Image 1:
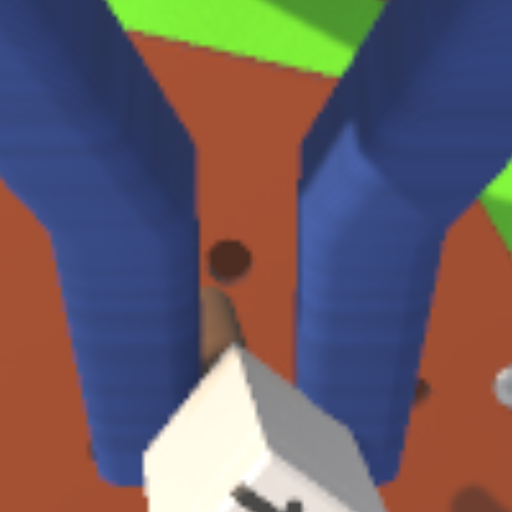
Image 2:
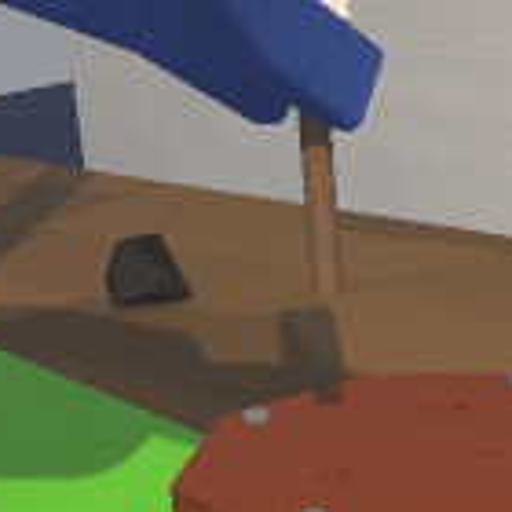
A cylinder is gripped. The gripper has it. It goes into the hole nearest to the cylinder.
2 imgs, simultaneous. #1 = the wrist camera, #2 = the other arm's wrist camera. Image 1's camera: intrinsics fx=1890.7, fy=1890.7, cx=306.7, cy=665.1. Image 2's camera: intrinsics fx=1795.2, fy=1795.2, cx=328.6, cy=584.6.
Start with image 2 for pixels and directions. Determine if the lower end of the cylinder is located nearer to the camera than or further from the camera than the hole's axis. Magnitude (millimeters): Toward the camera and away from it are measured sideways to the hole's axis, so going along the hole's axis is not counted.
0.8 mm nearer
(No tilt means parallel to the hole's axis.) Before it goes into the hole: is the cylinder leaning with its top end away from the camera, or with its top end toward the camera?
away
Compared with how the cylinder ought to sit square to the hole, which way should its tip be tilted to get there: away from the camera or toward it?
Away from the camera
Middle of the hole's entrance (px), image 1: (229, 263)
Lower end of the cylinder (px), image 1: (208, 311)
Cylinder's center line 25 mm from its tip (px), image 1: (228, 380)
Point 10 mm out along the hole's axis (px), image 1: (228, 275)
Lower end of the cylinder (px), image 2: (328, 293)
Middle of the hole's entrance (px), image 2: (333, 475)
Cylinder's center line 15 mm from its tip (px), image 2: (320, 201)
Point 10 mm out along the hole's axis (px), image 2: (329, 421)
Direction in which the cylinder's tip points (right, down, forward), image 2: [0.08, 0.96, 0.28]
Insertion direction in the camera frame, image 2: [0.08, 0.91, 0.40]
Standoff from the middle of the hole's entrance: 32.5 mm
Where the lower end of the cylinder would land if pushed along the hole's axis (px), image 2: (342, 476)
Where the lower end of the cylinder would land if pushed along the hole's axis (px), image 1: (215, 267)
